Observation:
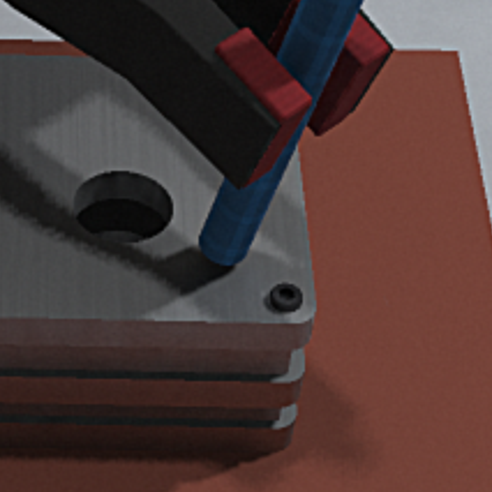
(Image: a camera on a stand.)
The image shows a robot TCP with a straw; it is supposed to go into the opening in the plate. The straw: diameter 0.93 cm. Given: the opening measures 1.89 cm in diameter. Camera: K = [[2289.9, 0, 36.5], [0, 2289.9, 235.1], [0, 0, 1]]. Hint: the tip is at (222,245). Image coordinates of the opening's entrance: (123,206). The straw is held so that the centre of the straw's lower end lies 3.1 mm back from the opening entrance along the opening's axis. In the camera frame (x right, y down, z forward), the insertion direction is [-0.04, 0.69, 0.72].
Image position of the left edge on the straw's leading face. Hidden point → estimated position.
(198,239)
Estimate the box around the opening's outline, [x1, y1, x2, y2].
[73, 171, 173, 242]
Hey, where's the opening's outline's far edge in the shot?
(128,171)
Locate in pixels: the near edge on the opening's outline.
(118,242)
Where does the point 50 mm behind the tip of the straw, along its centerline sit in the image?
(307,56)
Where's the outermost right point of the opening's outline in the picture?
(173,212)
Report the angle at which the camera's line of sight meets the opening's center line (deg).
44.5°
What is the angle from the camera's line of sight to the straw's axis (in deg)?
43.6°
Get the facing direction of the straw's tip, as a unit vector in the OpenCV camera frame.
[-0.22, 0.63, 0.74]
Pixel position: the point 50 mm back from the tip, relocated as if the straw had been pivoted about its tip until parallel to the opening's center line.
(251,40)
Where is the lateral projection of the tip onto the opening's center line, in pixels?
(124,194)
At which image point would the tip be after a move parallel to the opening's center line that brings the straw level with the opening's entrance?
(221,257)
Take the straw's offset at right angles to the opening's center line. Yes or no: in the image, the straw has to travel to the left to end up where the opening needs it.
Yes
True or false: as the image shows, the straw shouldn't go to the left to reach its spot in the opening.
False
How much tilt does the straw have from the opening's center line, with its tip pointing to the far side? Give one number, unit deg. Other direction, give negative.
+1.7
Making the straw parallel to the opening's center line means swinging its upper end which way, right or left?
left
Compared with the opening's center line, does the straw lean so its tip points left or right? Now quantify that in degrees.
left, 10.9°
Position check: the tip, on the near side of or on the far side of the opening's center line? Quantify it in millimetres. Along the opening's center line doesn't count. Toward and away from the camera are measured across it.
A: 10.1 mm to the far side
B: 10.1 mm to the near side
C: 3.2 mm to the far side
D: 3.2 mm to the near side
B
